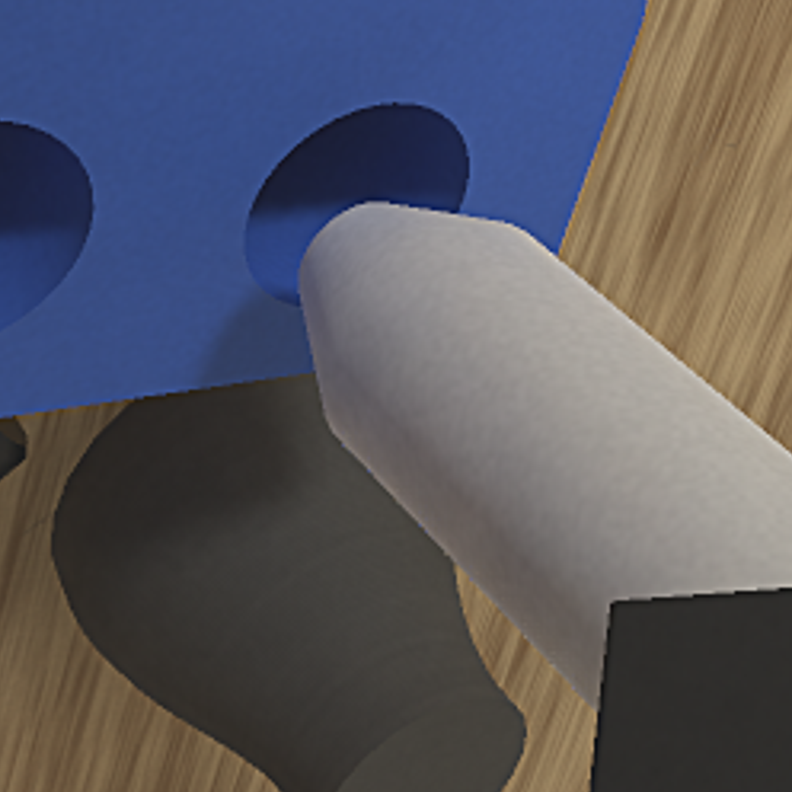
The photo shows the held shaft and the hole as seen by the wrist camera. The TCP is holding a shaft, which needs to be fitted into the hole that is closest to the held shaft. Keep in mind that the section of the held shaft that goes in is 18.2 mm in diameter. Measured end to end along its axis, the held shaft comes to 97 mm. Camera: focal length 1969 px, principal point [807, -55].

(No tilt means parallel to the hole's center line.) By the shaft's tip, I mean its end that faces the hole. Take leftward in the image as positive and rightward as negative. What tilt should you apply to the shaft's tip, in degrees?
-6.2°
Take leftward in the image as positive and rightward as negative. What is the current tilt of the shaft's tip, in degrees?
6.2°
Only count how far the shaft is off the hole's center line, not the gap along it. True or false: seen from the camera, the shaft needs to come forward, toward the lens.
False
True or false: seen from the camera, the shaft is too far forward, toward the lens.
True
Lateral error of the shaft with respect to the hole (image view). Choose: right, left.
Left
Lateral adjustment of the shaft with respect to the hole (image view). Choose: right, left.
Right
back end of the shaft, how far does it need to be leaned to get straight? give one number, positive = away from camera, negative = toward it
+1.8°
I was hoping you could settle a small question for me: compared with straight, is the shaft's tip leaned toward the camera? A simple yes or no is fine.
No
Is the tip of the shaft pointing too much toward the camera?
No
